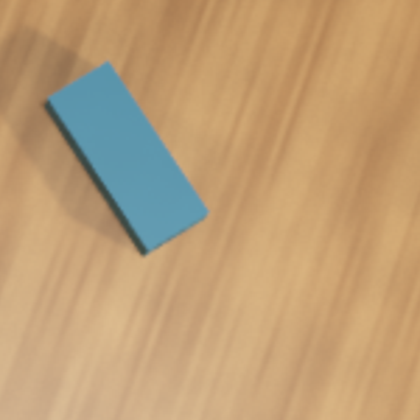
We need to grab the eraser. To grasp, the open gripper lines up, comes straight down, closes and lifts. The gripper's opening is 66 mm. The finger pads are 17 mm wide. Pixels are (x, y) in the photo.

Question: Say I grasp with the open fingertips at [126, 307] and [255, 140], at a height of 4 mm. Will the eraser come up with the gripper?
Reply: Yes
